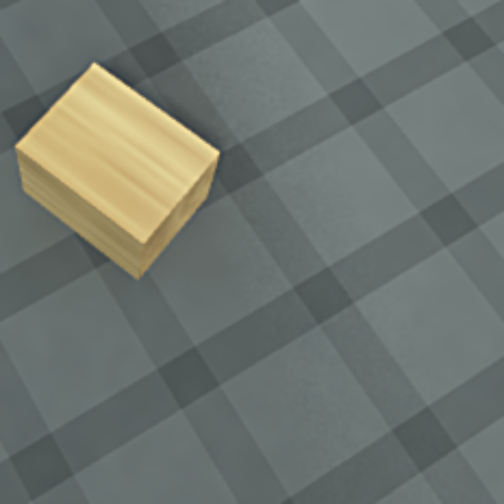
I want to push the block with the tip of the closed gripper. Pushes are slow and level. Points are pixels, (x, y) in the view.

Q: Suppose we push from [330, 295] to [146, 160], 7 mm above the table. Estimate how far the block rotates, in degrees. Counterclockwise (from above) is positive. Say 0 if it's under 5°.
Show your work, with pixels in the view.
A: In the view, it goes mostly left.
The center of mass is at [116, 172]. Projected to the push's height, it's at [116, 181].
The push's line passes above the center of mass.
Pushing left, above the center of mass, turns it counterclockwise.
Answer: 20
